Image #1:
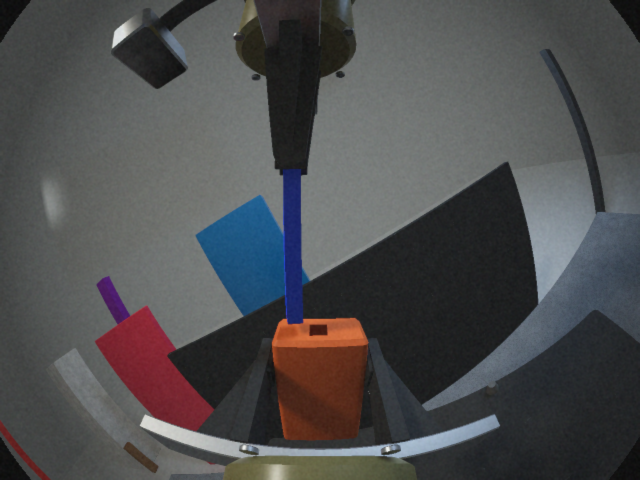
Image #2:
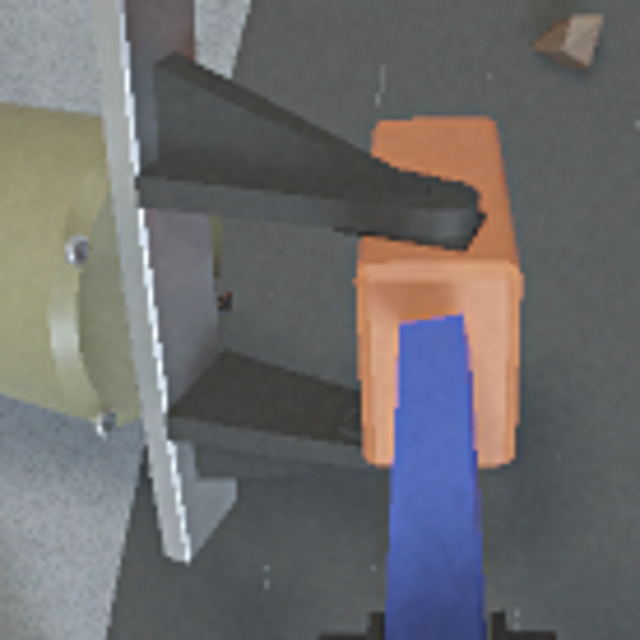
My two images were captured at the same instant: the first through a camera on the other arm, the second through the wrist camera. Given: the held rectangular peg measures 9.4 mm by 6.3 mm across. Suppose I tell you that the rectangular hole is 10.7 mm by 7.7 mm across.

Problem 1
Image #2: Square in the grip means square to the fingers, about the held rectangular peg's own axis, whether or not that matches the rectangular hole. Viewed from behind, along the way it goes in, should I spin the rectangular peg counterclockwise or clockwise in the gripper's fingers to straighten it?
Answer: clockwise
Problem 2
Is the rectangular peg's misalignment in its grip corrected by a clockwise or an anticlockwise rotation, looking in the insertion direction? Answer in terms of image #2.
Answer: Clockwise
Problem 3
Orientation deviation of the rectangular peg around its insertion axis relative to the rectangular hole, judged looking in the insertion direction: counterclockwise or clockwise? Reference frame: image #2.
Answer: counterclockwise
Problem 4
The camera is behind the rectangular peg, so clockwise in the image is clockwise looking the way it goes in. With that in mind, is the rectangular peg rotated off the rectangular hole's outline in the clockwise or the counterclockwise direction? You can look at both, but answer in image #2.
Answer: It's rotated off in the counterclockwise direction.
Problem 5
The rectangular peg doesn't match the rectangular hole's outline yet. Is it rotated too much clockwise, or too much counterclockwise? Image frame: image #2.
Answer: It's rotated too much counterclockwise.
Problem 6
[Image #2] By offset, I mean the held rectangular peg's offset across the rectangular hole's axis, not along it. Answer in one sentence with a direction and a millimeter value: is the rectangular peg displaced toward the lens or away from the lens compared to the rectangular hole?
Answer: It is displaced 10 mm toward the lens.
